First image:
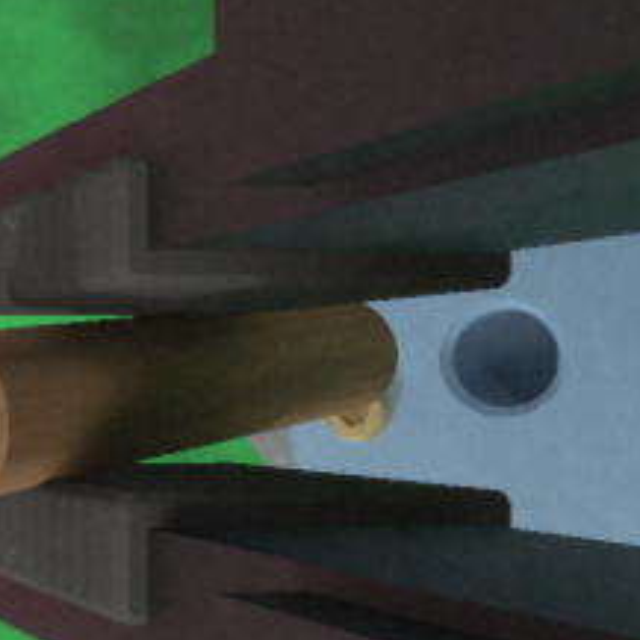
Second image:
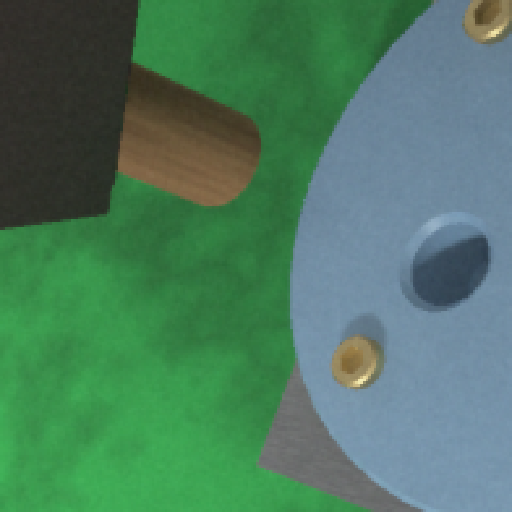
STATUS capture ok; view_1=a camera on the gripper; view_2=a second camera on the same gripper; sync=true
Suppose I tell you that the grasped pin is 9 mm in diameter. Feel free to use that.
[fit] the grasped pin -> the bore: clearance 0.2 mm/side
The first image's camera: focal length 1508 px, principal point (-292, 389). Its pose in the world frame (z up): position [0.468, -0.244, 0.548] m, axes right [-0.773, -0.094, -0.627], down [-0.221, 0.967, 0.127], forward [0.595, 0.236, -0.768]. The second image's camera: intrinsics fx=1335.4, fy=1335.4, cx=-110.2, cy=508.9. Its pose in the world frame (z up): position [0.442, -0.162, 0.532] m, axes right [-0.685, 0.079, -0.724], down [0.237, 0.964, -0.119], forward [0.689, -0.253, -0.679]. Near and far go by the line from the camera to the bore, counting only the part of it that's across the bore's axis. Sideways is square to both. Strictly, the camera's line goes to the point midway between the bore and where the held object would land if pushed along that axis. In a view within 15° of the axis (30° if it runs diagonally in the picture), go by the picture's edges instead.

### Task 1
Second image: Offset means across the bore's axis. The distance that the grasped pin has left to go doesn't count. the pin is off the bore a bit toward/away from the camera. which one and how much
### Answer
away, 1.5 mm
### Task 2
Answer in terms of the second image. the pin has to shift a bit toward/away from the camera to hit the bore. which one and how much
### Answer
toward, 1.5 mm
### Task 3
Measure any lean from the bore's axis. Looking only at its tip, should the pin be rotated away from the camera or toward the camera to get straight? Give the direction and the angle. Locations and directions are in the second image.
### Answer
Toward the camera, 2°
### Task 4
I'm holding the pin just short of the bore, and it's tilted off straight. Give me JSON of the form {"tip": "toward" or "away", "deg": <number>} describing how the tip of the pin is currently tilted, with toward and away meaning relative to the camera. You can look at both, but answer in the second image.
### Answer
{"tip": "away", "deg": 2}
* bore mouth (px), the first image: (501, 358)
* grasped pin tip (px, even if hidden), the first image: (342, 354)
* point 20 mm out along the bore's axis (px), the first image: (425, 363)
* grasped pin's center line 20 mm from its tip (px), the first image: (227, 373)
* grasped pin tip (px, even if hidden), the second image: (227, 162)
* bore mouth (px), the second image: (444, 261)
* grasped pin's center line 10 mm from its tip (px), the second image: (157, 131)
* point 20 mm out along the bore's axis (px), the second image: (334, 208)
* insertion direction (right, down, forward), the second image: [0.80, 0.16, 0.58]
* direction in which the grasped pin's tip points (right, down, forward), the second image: [0.79, 0.12, 0.60]
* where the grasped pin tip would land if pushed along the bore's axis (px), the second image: (432, 260)
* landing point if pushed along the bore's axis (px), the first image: (488, 347)
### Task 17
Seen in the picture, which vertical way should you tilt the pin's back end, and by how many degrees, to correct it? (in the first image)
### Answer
Up, 3°
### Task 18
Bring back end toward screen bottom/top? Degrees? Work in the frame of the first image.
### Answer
Toward screen top, 3°
